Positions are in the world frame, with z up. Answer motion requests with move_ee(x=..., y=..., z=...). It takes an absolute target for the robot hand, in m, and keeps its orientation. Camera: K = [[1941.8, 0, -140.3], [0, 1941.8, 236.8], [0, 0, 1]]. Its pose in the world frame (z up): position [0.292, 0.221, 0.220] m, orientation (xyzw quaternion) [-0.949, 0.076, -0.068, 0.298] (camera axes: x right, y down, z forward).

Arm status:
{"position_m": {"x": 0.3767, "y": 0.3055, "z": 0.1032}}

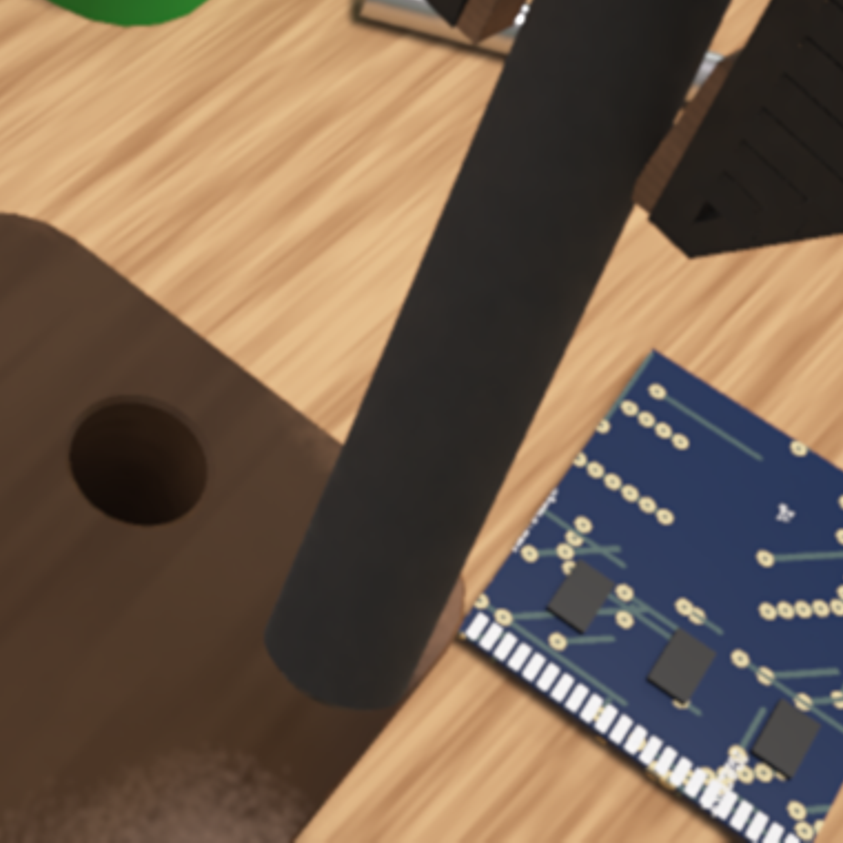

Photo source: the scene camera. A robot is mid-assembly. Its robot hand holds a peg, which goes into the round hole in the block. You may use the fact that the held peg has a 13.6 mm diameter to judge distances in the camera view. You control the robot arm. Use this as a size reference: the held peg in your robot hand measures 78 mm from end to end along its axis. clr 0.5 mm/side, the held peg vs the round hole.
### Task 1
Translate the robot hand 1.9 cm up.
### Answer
move_ee(x=0.3767, y=0.3055, z=0.1222)

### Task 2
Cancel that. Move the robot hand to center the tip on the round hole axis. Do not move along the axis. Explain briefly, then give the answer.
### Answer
Now at {"x": 0.3767, "y": 0.3055, "z": 0.1032}
Move by {"x": -0.0083, "y": 0.0288, "z": 0.0000}
x: 0.3767 - 0.0083 = 0.3684
y: 0.3055 + 0.0288 = 0.3343
z: 0.1032 + 0.0000 = 0.1032
Answer: move_ee(x=0.3684, y=0.3343, z=0.1032)
